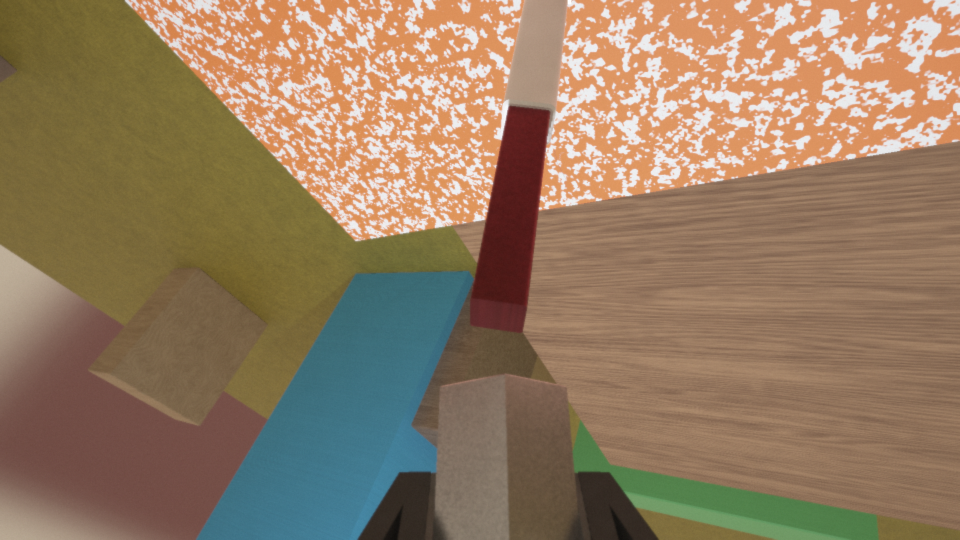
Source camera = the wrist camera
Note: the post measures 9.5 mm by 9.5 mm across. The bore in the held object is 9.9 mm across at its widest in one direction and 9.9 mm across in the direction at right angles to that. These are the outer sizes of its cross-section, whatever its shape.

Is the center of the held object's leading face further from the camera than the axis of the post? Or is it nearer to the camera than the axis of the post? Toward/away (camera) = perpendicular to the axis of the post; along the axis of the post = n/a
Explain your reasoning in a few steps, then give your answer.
Leading end at (501, 396), post at (497, 316)
Gap along the axis ≈ 13.1 mm
Pushed straight on, it lands at (511, 325)
Its miss has a component of 7.1 px further from the camera
Scale that way ≈ 2.87 px/mm
Offset = 7.1 / 2.87 = 2.5 mm
So: Further

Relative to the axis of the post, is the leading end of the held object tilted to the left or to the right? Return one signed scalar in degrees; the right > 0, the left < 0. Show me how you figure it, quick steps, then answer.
Leading end at (501, 396)
10 mm back along its center line: (503, 462)
If it were straight, that would be at (493, 460)
The difference has a component of 10.4 px to the right
At about 6.73 px/mm, that's 10.4 / 6.73 = 1.5 mm
Its rear end leans asin(1.5 / 10) = 9° that way, so its leading end points to the left
So: -9

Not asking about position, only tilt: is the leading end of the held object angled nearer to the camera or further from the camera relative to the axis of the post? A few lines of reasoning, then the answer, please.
If it were straight, the held object would be seen about 69° from end-on
It's seen about 72° from end-on
Its rear end leans 72 - 69 = 3° further from the camera, so its leading end points nearer to the camera
So: Nearer
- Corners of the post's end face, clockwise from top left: (470, 297), (527, 305), (522, 333), (469, 325)
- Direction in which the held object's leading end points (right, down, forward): [0.00, -0.85, 0.52]
